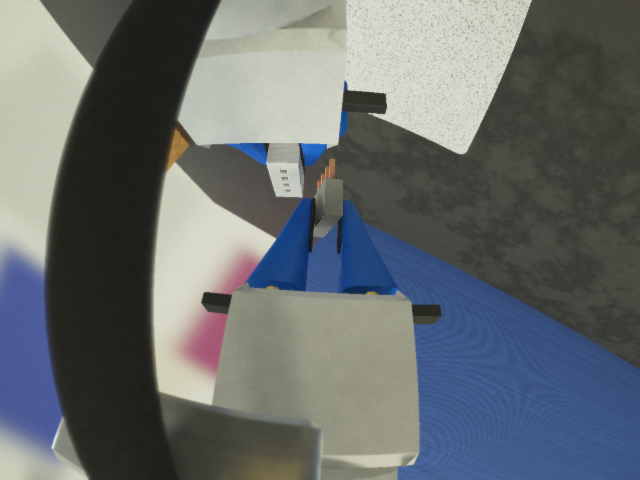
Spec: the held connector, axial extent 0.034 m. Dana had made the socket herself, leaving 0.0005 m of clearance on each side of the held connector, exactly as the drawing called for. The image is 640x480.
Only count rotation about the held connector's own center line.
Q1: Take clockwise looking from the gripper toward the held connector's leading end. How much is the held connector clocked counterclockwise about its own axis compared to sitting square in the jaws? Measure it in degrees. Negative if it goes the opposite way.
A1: -15.1
